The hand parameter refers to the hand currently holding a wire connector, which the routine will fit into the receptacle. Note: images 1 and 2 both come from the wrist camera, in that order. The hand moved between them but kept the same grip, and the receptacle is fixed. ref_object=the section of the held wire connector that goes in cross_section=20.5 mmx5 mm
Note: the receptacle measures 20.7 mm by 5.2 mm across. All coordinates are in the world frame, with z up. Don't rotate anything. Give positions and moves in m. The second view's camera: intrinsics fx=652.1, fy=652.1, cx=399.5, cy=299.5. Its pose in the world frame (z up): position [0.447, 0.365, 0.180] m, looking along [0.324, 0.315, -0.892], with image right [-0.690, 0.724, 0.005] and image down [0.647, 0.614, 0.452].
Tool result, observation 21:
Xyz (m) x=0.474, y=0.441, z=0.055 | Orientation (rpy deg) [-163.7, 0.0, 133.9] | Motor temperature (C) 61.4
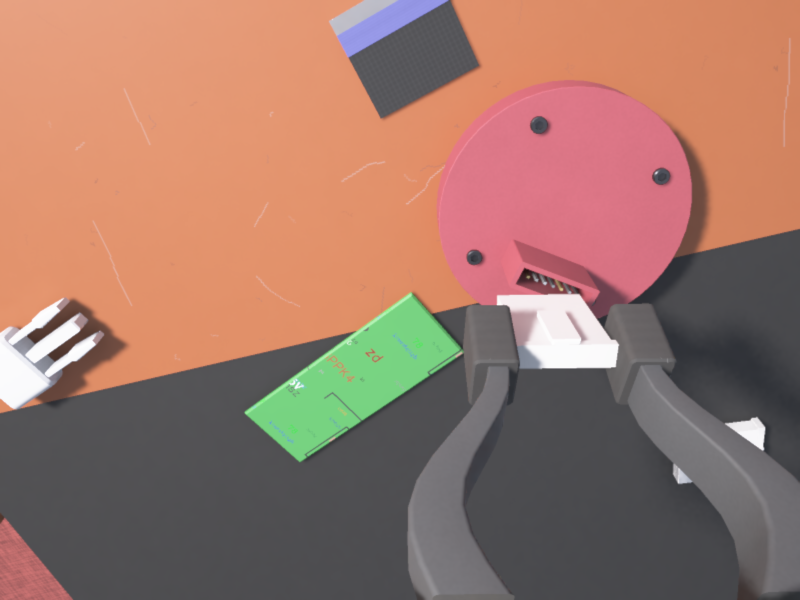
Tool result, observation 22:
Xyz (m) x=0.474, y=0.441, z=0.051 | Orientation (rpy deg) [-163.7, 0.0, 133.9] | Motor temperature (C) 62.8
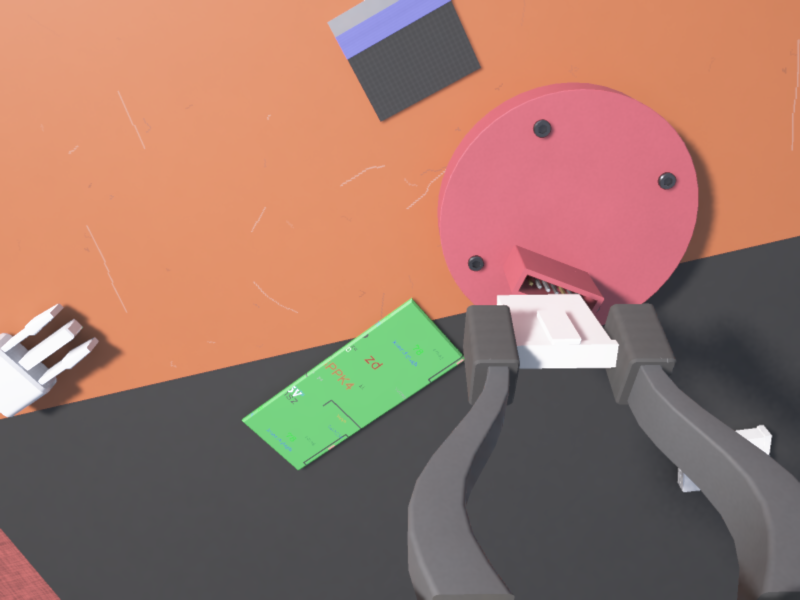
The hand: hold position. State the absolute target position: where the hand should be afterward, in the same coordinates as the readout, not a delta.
x=0.474, y=0.441, z=0.051

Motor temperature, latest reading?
62.8 C

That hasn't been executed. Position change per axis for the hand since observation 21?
x=0.000, y=0.000, z=-0.004
